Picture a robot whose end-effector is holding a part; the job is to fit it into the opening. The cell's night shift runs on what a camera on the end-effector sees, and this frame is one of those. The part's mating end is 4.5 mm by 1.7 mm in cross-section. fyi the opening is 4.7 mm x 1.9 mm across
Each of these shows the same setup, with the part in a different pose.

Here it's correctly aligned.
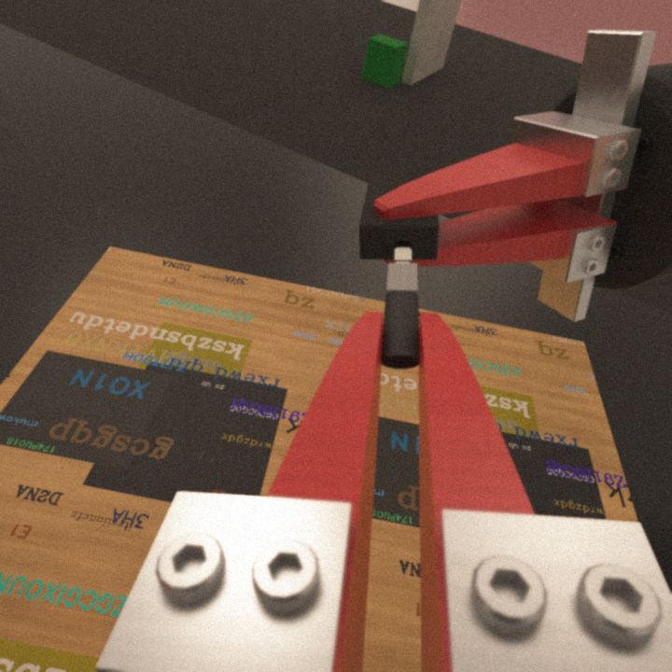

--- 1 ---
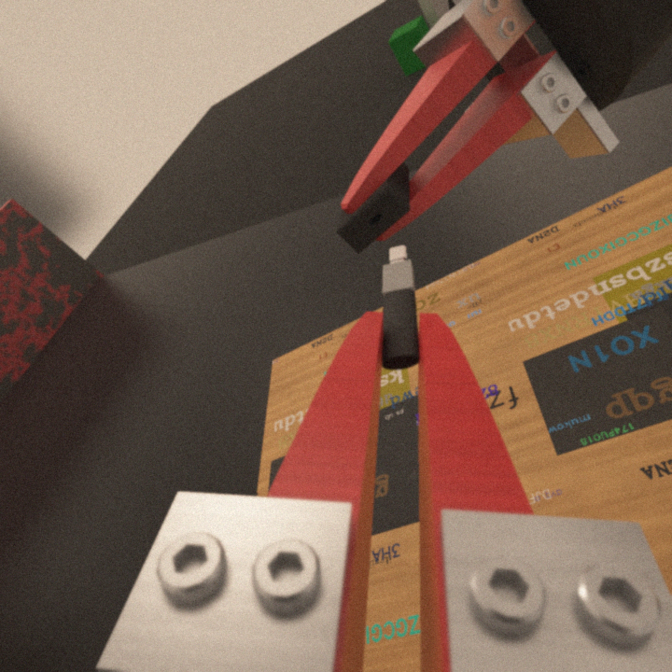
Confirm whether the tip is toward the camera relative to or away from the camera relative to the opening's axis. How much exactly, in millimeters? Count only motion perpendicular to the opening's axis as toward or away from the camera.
toward, 1.4 mm
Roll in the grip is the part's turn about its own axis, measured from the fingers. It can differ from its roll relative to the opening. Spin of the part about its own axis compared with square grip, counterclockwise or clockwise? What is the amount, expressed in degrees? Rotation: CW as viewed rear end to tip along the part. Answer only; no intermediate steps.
counterclockwise, 13°
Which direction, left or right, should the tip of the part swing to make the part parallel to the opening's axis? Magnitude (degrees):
right, 1°
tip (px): (397, 249)
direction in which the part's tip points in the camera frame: [0.09, -0.55, 0.83]

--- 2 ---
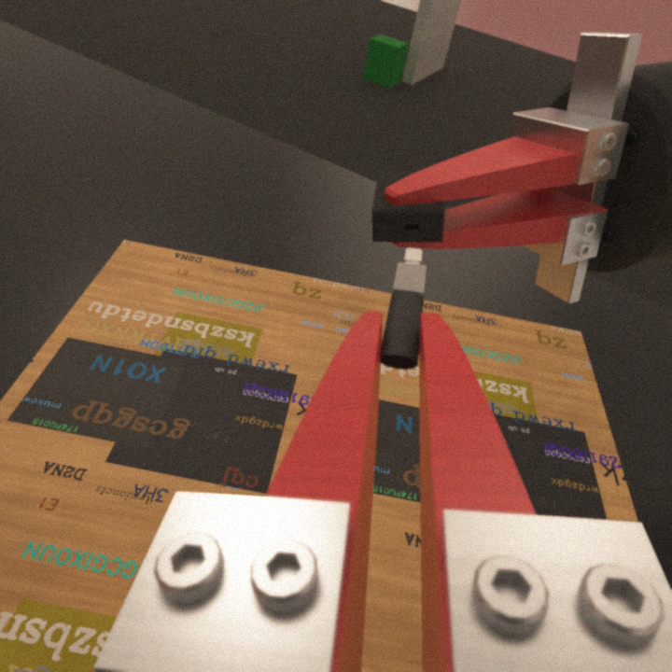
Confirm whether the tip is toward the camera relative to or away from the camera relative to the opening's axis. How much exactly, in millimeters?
toward, 1.5 mm
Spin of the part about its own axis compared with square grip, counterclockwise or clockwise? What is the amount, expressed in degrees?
clockwise, 5°
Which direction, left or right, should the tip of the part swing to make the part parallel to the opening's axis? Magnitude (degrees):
left, 4°
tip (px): (414, 251)
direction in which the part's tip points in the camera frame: [0.18, -0.54, 0.82]
